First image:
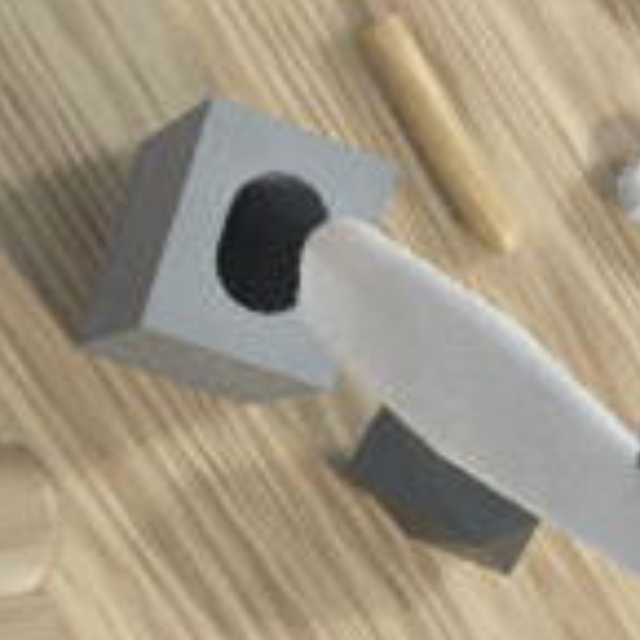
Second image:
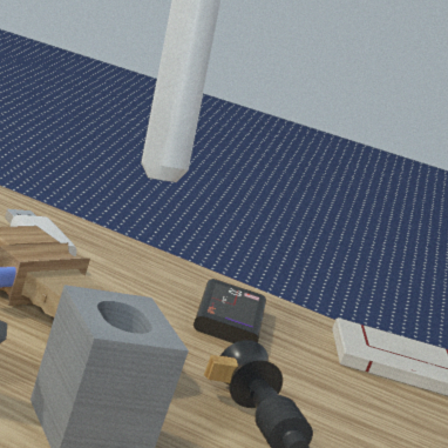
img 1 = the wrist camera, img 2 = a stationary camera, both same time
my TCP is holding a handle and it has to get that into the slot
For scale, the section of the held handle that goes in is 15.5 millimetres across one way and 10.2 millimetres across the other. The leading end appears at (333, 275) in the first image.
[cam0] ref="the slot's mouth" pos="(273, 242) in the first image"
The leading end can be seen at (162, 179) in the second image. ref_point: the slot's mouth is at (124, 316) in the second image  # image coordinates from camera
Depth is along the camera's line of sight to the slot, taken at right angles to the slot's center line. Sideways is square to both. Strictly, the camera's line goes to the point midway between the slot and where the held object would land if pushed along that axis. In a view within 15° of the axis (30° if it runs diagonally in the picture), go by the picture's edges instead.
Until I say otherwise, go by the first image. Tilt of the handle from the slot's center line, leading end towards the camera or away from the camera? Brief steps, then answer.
Leading end at (333, 275)
50 mm back along its center line: (450, 367)
If it were straight, that would be at (503, 223)
The difference has a component of 86.6 px towards the camera
At about 9.08 px/mm, that's 86.6 / 9.08 = 9.5 mm
Its tail end leans asin(9.5 / 50) = 11° that way, so its leading end points away from the camera
Final answer: away
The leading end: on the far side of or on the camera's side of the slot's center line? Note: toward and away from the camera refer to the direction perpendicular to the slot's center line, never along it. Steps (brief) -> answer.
The first image: leading end at (333, 275), slot at (273, 242)
The second image: leading end at (162, 179), slot at (124, 316)
Let g be the gap along the axis, d the offset away from the first image's camera, and s the offset downward in the first image
s ≈ 6.6 mm
In the first image it looks 5.5 mm out along the axis: 0.34 g + 0.94 d - 0.03 s = 5.5
In the second image it looks 41.7 mm out along the axis: 0.92 g - 0.34 d + 0.18 s = 41.7
Solving: g = 40.8 mm, d = -8.7 mm
Final answer: camera's side
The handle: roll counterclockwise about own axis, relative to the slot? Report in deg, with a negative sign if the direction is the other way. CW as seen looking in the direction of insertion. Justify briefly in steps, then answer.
Across its leading end, its midline runs from (330, 312) to (336, 237)
Matched to the slot, that would run from (319, 310) to (347, 239)
So it's rolled about 18° counterclockwise
Final answer: +18
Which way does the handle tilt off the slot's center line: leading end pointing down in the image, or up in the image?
up
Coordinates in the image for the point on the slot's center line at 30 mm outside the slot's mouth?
(346, 214)
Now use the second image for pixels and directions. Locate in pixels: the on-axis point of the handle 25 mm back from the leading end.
(178, 95)
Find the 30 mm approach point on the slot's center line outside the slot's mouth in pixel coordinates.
(153, 225)
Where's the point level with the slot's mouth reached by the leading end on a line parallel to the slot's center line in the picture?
(122, 302)
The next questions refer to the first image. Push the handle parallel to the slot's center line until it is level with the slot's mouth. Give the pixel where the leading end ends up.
(234, 305)
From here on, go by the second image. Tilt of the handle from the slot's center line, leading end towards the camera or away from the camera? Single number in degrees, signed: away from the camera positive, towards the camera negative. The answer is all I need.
-16
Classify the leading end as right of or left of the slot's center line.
left
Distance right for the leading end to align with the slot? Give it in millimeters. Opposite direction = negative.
+1.8
